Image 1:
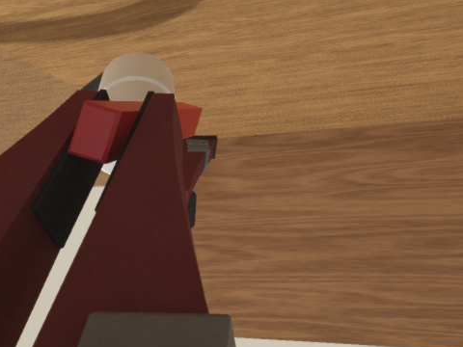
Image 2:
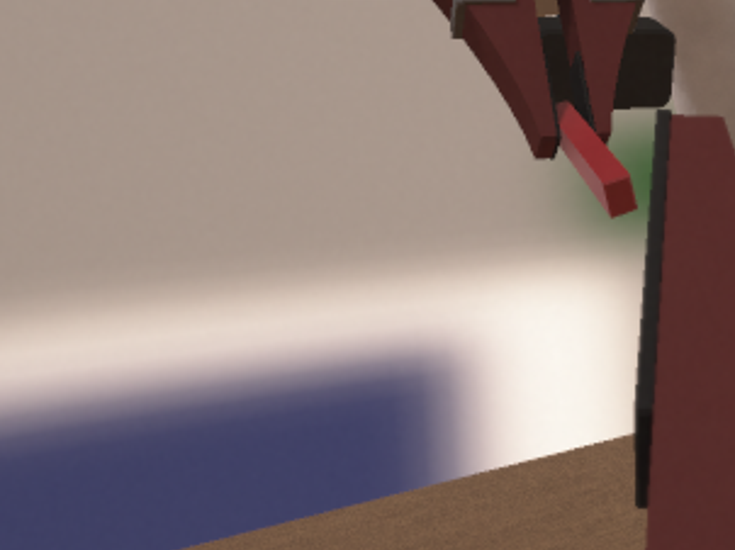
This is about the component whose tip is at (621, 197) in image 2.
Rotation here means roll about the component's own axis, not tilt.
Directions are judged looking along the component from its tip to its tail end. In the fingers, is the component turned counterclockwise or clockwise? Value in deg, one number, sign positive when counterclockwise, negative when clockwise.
+15
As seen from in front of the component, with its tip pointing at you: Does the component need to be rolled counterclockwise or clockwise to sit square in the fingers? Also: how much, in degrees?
clockwise, 15 deg
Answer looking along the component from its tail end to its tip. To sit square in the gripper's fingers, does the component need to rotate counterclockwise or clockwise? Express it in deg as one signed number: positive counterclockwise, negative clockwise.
+15
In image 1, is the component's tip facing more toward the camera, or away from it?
away
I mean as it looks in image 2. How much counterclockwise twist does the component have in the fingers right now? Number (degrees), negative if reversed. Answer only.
+15
